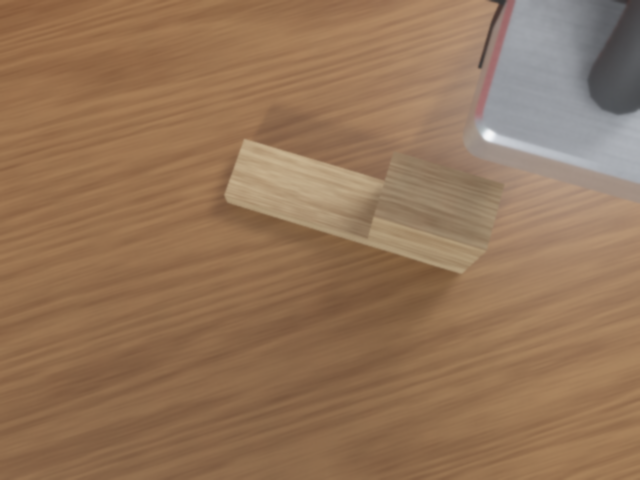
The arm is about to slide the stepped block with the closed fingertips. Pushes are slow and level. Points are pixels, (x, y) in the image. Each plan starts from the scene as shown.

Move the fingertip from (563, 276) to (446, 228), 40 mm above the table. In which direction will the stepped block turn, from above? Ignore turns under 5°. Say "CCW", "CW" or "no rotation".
no rotation

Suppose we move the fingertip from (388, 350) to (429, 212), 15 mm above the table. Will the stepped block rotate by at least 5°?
Yes.

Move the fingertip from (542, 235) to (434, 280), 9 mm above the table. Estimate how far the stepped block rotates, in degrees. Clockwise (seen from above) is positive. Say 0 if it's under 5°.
21

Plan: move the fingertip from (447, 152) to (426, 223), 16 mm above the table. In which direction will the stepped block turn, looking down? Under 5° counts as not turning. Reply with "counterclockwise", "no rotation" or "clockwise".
clockwise

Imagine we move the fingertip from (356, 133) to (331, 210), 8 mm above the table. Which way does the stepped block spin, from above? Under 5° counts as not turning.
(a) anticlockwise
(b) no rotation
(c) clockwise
a

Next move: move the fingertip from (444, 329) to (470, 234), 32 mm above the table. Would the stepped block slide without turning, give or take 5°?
No.
